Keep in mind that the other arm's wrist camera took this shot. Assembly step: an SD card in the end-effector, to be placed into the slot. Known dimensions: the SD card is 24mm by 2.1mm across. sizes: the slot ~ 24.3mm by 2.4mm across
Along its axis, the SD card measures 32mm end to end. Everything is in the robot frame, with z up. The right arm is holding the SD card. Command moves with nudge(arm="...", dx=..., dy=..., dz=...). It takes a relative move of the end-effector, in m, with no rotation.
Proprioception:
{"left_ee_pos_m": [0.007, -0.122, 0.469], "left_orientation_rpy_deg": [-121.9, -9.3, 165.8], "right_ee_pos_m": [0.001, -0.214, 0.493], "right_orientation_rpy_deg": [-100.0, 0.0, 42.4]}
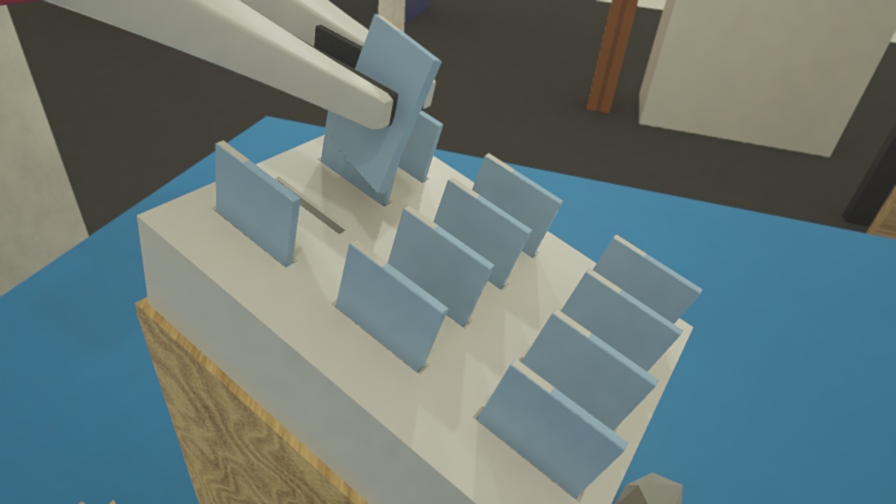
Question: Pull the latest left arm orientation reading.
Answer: [-121.9, -9.3, 165.8]
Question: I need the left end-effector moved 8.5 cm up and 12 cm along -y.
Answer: nudge(arm="left", dx=0.000, dy=-0.120, dz=0.085)
